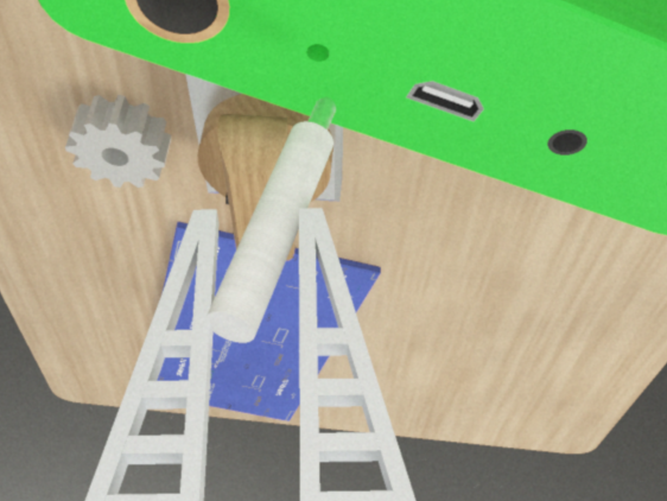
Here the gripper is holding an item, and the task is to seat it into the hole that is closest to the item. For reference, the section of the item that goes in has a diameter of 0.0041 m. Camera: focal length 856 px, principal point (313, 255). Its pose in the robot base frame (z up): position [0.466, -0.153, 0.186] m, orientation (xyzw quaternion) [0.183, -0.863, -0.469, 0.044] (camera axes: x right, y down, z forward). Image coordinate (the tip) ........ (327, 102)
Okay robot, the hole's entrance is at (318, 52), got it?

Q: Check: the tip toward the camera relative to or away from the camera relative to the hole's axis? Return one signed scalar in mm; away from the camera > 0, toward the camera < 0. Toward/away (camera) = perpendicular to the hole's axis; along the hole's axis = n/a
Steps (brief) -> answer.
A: Tip at (327, 102), hole at (318, 52)
Gap along the axis ≈ 10.3 mm
Pushed straight in, it lands at (332, 65)
Its miss has a component of 10.2 px away from the camera
Scale that way ≈ 3.7 px/mm
Offset = 10.2 / 3.7 = 2.8 mm
So: 2.8

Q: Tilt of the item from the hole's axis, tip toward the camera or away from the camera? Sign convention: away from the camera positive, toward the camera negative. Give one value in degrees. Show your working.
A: If it were straight, the item would be seen about 46° from end-on
It's seen about 46° from end-on
Its rear end leans 46 - 46 = 0°
So: 0

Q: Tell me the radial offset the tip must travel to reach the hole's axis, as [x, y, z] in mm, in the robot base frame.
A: [3.8, -1.8, 0.0]

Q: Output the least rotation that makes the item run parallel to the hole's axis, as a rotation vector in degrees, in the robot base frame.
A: [2, -12, 0]

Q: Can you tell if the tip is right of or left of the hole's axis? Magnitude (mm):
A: 3.2 mm right

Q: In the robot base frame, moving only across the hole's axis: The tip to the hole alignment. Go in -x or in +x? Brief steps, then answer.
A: Move right ≈ -3.2 mm, along [-0.96, -0.28, 0.00]
Move away from the camera ≈ -2.8 mm, along [-0.28, 0.96, 0.00]
x: -3.2 × -0.96 + -2.8 × -0.28 = 3.9 mm
So: +x

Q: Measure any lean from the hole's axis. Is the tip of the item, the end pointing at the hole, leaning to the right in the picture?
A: Yes
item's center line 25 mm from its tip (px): (287, 194)
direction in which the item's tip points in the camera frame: [0.30, -0.77, 0.56]
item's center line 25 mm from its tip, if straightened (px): (315, 202)
